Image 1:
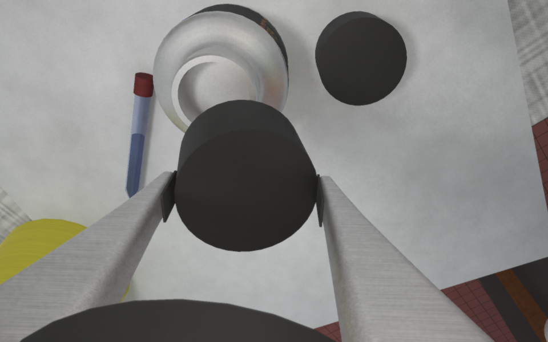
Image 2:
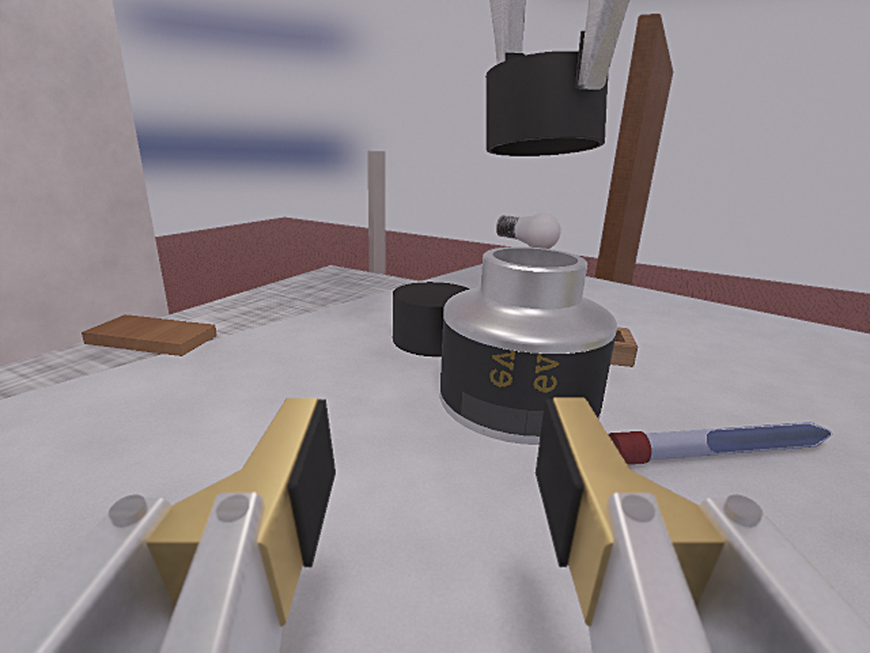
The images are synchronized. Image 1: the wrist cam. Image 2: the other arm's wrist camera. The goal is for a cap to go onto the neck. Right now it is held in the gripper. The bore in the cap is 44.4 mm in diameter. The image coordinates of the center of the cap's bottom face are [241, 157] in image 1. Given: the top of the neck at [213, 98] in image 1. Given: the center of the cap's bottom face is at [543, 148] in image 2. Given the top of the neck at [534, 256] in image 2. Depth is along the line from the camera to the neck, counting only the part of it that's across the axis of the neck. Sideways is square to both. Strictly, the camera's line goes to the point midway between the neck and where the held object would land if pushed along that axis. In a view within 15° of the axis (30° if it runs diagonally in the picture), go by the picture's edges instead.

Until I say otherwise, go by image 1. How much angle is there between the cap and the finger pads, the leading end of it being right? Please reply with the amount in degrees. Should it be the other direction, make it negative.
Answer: -10
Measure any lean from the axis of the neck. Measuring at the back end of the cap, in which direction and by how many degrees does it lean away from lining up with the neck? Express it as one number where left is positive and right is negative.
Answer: -9°
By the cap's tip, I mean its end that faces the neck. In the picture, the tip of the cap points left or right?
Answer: left
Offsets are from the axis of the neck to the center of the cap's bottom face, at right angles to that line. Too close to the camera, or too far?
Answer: Too far.
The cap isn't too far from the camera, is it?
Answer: Yes, it is.
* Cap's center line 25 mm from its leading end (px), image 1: [247, 189]
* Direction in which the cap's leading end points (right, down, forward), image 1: [-0.15, -0.48, 0.87]
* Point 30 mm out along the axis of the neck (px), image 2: [543, 180]
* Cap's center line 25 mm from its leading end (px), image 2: [545, 83]
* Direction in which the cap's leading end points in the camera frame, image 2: [0.03, 0.98, 0.22]
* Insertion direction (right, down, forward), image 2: [-0.04, 0.93, 0.37]
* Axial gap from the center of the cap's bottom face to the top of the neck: 41.9 mm
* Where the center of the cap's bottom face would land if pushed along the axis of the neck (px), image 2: [532, 247]
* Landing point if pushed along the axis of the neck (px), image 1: [249, 120]
